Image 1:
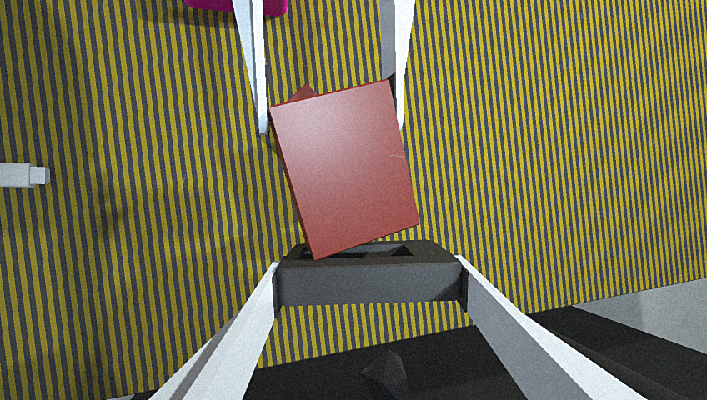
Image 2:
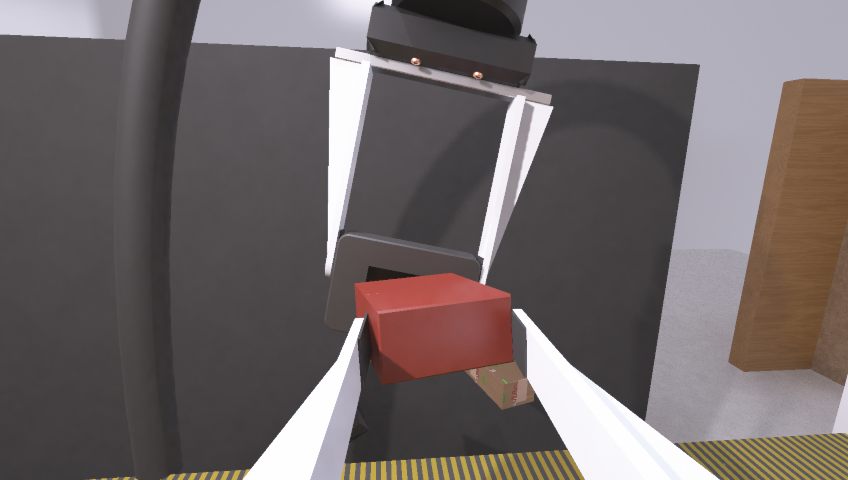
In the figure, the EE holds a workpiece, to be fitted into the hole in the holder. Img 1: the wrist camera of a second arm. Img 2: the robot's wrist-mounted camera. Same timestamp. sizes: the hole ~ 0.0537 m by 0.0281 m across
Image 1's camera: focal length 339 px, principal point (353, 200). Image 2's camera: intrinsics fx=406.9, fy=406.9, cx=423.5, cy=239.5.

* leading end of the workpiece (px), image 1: (361, 235)
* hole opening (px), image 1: (354, 251)
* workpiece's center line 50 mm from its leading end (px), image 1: (335, 135)
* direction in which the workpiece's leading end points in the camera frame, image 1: [0.25, 0.95, 0.21]
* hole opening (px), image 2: (412, 299)
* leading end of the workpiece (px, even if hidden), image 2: (405, 302)
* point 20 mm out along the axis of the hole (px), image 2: (412, 311)
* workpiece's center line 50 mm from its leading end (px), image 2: (434, 326)
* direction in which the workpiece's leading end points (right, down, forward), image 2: [-0.28, -0.05, 0.96]
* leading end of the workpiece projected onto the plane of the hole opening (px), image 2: (406, 298)
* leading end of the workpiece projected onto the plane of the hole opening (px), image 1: (361, 250)
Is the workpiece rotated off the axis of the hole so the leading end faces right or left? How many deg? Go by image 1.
right, 13 degrees
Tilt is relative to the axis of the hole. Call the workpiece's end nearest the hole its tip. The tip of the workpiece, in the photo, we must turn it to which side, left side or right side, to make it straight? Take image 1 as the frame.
left
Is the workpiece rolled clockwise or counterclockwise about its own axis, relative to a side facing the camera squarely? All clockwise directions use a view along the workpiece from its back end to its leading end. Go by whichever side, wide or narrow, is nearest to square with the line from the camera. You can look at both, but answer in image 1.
counterclockwise
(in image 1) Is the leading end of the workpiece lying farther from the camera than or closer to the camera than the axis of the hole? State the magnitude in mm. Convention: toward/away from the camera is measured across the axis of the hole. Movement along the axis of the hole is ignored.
0 mm
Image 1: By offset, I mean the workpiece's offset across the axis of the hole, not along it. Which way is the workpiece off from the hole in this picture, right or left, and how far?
Right, 4 mm
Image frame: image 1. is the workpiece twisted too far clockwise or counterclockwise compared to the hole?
counterclockwise
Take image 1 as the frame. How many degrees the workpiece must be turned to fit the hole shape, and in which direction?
14° clockwise
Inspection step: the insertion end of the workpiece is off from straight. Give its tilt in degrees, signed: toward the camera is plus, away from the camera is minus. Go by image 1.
-9°
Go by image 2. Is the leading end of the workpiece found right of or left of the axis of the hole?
left
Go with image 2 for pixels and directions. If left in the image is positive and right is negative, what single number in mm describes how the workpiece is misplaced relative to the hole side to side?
+4 mm
